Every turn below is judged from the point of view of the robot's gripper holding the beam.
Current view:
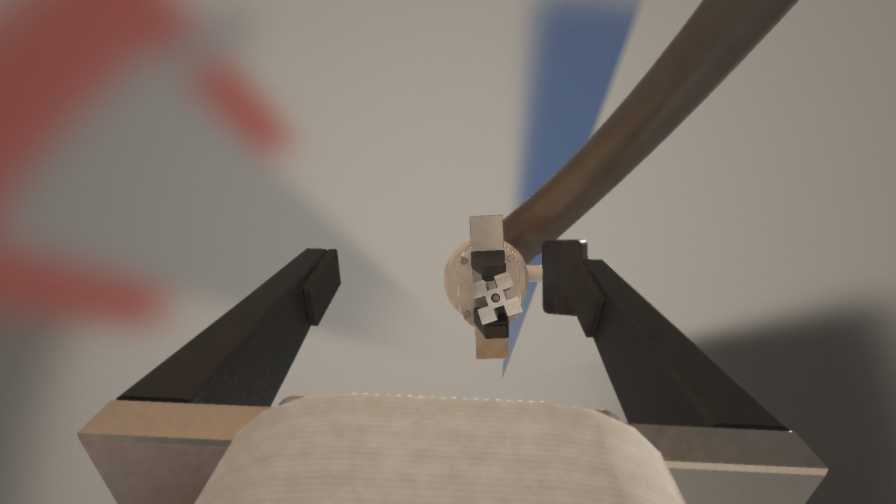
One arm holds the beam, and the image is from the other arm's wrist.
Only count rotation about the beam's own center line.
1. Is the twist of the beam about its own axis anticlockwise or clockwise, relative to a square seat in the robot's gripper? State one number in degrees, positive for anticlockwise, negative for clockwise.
-16
